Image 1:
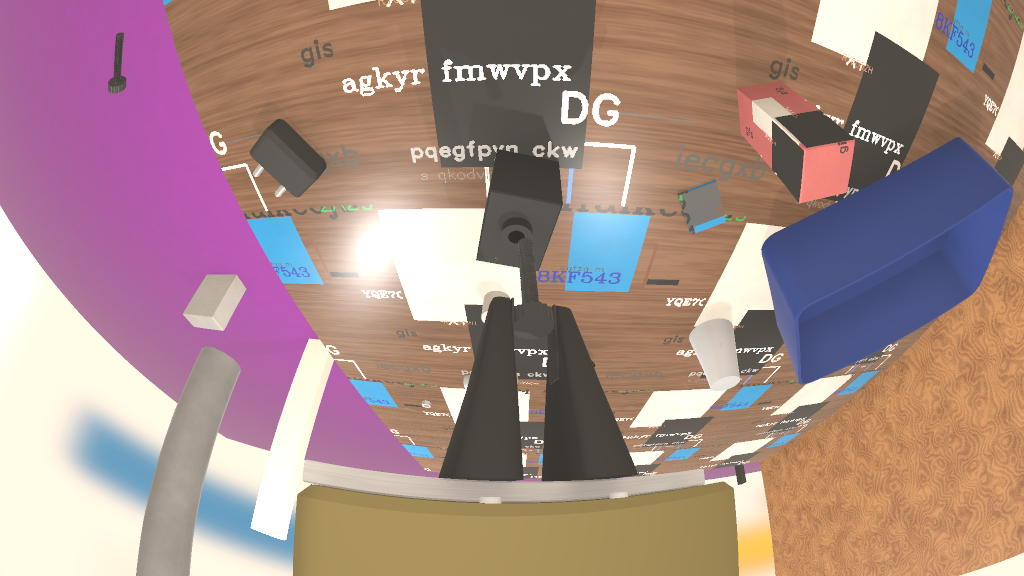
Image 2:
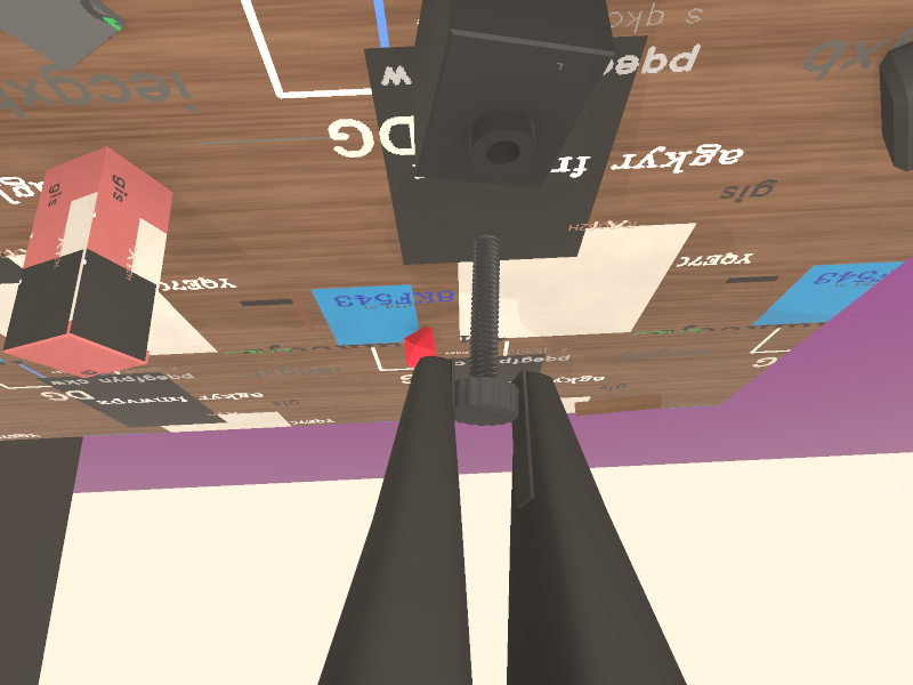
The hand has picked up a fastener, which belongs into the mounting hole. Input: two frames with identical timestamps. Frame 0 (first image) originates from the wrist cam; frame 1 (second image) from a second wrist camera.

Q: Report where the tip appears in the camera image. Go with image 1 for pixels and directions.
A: (525, 242)

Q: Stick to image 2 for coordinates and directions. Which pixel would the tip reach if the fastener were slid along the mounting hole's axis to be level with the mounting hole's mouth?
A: (482, 183)

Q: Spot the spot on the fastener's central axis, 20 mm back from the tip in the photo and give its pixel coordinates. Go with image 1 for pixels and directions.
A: (528, 281)

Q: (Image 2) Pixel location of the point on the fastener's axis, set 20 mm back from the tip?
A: (484, 322)

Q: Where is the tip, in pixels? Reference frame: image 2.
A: (487, 241)

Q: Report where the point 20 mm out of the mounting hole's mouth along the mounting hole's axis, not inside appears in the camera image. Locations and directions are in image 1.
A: (514, 269)

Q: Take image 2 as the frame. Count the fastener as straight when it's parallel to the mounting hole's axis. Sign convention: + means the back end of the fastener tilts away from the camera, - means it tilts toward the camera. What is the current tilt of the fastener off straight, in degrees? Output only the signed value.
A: -2.1

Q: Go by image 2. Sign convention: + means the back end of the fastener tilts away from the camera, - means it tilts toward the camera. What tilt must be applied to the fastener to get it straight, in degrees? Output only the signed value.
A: +2.1

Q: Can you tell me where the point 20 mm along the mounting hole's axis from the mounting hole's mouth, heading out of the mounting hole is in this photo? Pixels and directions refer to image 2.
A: (510, 232)

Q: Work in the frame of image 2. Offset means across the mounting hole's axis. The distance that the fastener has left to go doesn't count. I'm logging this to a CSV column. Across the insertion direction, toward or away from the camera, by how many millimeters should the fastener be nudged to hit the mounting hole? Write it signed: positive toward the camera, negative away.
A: 10

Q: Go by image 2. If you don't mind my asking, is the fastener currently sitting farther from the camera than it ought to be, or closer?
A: farther

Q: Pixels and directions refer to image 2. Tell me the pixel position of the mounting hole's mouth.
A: (503, 152)

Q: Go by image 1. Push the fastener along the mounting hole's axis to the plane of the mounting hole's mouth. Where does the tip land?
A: (526, 218)

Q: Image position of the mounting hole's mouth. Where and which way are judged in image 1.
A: (516, 237)

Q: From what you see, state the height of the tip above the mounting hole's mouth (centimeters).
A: 1.5

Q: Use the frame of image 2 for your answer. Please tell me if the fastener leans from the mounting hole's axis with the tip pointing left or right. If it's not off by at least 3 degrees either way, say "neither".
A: right

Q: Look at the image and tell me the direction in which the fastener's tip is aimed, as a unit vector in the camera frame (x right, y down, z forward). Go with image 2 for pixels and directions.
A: [0.04, -0.91, 0.40]

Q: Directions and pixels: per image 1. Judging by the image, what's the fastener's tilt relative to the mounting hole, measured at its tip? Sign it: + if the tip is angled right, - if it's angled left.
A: -5.2°

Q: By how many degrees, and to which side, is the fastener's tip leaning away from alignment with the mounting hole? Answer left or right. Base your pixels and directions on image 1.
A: 5.2 degrees, left
